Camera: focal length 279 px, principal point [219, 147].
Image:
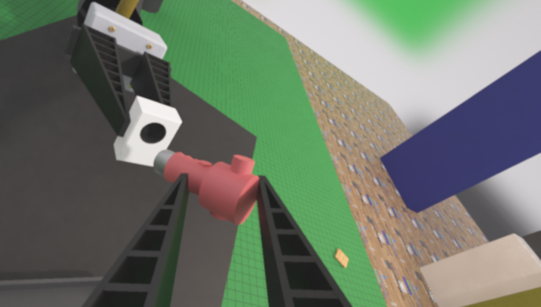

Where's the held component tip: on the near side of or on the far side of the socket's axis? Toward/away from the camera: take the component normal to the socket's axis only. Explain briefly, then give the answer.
Tip at [162, 161], socket at [153, 133]
Gap along the axis ≈ 22.6 mm
Pushed straight in, it lands at [153, 136]
Its miss has a component of 2.6 px to the far side
Scale that way ≈ 1.35 px/mm
Offset = 2.6 / 1.35 = 1.9 mm
=> far side
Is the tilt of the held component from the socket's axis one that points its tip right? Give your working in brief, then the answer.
Tip at [162, 161]
50 mm back along its center line: [243, 198]
If it were straight, that would be at [190, 240]
The difference has a component of 65.2 px right
At about 2.33 px/mm, that's 65.2 / 2.33 = 28.0 mm
Its back end leans asin(28.0 / 50) = 34° that way, so its tip points left
=> no
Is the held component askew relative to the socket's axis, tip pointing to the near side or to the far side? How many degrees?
1° to the far side
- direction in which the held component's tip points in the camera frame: [-0.82, -0.31, 0.47]
